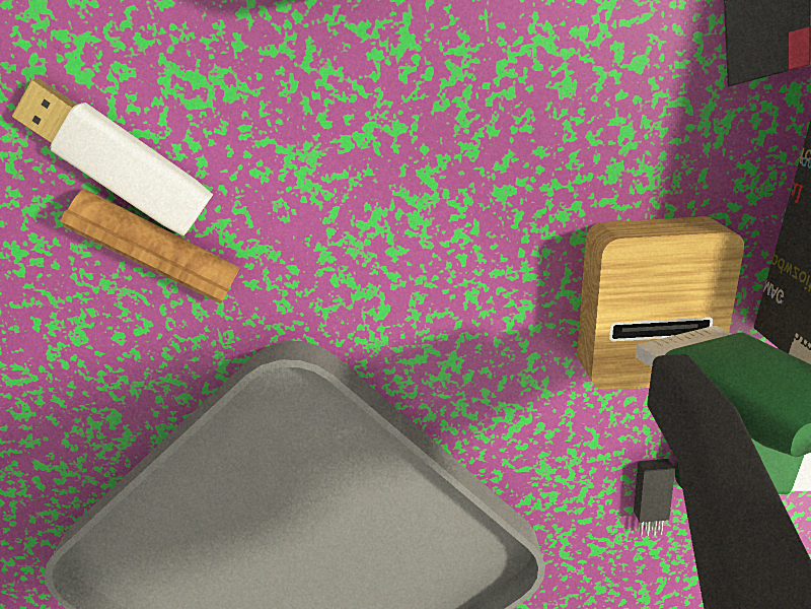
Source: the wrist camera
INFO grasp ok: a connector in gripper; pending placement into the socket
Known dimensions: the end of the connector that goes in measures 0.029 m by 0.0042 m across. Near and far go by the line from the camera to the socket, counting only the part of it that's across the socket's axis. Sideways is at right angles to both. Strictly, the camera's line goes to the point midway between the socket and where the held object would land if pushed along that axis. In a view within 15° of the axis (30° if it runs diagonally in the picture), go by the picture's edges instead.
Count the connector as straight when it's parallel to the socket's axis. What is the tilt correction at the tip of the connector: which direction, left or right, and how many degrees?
Right, 15°

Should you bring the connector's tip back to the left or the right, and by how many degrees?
The right, 15°

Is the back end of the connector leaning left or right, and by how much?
Right, 15°

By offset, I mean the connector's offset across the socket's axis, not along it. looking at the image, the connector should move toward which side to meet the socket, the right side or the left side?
the left side
